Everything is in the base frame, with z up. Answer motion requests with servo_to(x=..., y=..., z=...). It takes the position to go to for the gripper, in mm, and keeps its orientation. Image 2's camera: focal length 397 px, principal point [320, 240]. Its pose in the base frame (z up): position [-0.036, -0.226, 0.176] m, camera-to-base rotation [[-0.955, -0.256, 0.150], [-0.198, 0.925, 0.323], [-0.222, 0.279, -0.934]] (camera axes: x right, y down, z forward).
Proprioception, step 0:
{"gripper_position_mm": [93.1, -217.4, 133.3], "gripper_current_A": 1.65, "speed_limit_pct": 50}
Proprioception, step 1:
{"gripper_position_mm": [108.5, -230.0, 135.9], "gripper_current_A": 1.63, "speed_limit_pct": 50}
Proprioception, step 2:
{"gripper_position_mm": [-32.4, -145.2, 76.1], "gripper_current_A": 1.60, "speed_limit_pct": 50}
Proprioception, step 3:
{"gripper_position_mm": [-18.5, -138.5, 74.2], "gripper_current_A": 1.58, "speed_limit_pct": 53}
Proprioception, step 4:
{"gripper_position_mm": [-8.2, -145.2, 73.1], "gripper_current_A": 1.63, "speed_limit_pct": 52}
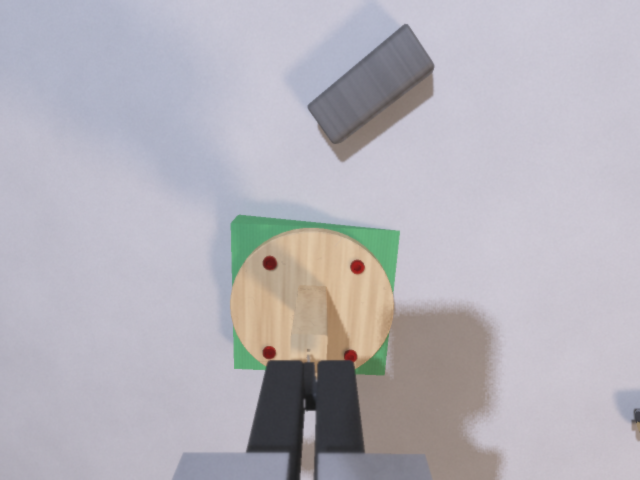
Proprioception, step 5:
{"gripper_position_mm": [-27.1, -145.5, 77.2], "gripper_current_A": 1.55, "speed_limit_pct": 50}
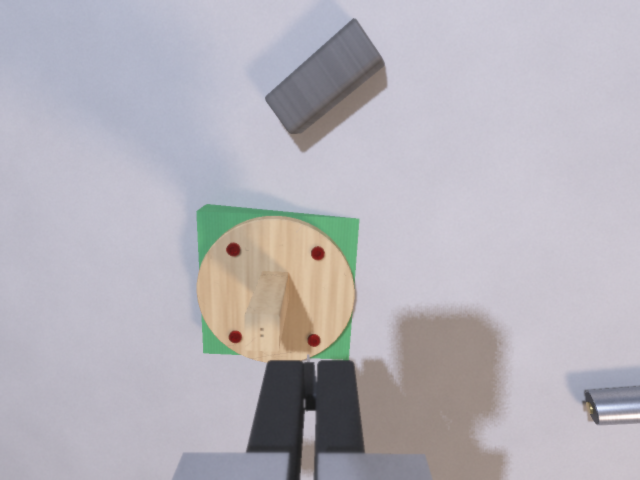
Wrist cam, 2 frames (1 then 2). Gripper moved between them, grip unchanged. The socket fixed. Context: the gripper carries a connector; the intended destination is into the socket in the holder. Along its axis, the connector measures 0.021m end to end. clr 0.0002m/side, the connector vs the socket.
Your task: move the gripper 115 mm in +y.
servo_to(x=-27.1, y=-30.5, z=77.2)
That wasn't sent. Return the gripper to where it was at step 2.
servo_to(x=-32.4, y=-145.2, z=76.1)
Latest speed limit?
50%
